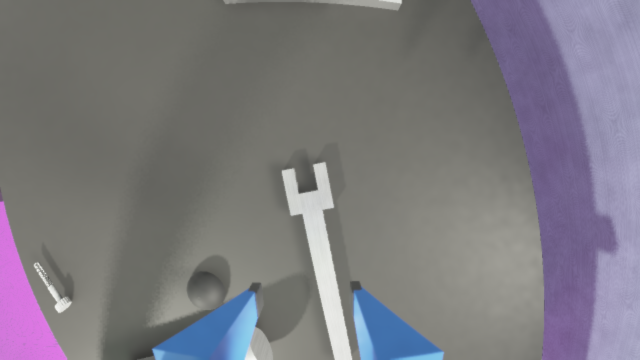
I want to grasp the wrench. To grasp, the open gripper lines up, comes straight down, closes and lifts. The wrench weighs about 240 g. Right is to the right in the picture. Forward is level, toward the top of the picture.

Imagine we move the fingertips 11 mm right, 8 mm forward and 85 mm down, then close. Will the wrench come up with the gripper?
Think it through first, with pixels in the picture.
Open fingertips: (295, 238) and (353, 236)
Their height above the table: 5 mm
Way in: clear.
The fingers overlap it by 5 mm from their tips.
Width at the pads: 17 mm
Once gripped, the pads press on it head-on.
Weight: about 240 g
Center of mass: (324, 267), 26 mm horizontally from the middle of where it's gripped
The pads can hold that.
Answer: Yes

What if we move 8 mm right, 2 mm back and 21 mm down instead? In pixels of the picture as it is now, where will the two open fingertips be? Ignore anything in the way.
(282, 282) and (359, 280)

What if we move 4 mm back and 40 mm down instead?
(274, 273) and (343, 272)

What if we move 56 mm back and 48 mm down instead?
(279, 330) and (341, 329)

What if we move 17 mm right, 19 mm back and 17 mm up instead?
(292, 340) and (384, 336)

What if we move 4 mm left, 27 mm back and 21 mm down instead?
(265, 316) and (338, 315)

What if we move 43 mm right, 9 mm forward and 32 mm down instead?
(339, 260) and (411, 256)

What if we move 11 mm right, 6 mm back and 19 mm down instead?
(286, 289) and (364, 287)
